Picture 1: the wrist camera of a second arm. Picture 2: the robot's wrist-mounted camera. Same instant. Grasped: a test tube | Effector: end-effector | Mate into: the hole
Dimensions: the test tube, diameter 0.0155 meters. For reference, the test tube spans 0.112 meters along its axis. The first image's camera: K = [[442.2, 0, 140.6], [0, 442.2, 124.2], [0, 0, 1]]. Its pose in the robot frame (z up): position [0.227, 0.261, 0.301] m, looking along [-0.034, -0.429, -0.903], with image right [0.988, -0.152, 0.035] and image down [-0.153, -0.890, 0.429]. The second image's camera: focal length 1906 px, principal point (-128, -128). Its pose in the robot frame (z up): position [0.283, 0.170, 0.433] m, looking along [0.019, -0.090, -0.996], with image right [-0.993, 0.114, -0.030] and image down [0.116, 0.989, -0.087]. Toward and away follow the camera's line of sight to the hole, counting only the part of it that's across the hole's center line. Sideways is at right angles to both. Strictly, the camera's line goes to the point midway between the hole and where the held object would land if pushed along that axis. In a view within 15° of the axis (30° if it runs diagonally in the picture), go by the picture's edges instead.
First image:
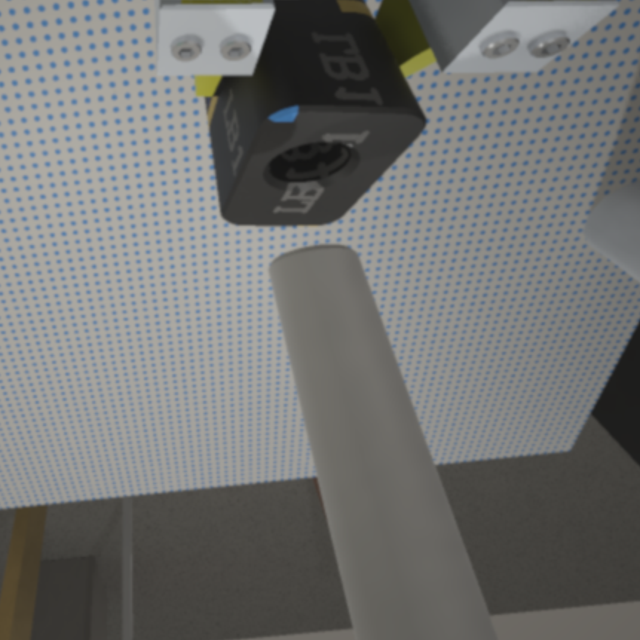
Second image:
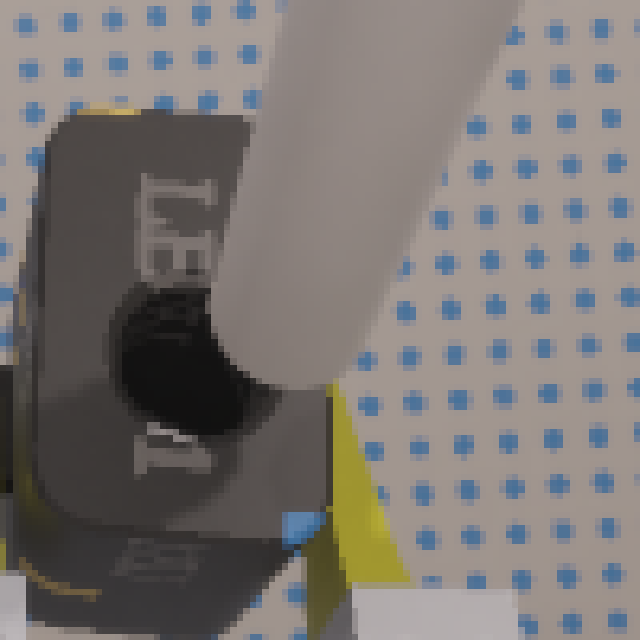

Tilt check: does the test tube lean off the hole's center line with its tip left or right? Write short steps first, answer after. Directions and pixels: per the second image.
Tip at (287, 316)
50 mm back along its center line: (373, 74)
If it were straight, that would be at (414, 98)
The difference has a component of 47.5 px left
At about 13.68 px/mm, that's 47.5 / 13.68 = 3.5 mm
Its tail end leans asin(3.5 / 50) = 4° that way, so its tip points right
=> right
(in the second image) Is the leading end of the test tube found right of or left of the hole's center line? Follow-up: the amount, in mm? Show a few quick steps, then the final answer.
Tip at (287, 316), hole at (196, 355)
Gap along the axis ≈ 20.1 mm
Pushed straight in, it lands at (251, 378)
Its miss has a component of 59.3 px right
Scale that way ≈ 9.68 px/mm
Offset = 59.3 / 9.68 = 6.1 mm
=> right, 6.1 mm
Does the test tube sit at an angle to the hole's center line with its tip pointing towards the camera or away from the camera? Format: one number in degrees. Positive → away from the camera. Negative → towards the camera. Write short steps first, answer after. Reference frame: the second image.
If it were straight, the test tube would be seen about 22° from end-on
It's seen about 23° from end-on
Its tail end leans 23 - 22 = 1° away from the camera, so its tip points towards the camera
=> -1
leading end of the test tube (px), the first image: (310, 258)
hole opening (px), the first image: (310, 168)
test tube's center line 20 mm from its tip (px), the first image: (349, 388)
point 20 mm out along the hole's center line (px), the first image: (337, 261)
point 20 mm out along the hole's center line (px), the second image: (227, 292)
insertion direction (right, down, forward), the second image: [-0.01, 0.53, 0.85]
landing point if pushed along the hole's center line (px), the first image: (286, 163)
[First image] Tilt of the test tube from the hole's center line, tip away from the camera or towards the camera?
towards
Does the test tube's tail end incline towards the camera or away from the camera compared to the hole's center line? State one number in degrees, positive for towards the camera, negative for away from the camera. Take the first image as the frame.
-3
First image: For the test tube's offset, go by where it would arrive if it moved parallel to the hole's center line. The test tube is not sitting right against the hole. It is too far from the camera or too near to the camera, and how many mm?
Too near to the camera, by 4.4 mm.
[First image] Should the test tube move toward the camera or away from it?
away
